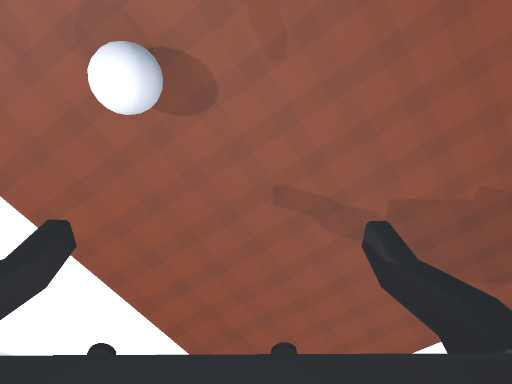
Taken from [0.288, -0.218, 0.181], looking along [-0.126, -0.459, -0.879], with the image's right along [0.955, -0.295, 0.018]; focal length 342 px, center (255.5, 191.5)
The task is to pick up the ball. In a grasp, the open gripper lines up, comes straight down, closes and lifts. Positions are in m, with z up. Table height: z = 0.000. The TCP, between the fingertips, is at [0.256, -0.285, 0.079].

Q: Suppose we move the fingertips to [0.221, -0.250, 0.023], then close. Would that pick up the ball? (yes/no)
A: no

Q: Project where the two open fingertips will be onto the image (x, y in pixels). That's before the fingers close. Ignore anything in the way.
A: [20, 125] and [244, 127]

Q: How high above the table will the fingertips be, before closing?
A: 0.023 m

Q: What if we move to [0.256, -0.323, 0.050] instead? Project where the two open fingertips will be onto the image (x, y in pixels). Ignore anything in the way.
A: [143, 260] and [357, 261]

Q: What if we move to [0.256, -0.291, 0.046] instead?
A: [113, 202] and [344, 204]
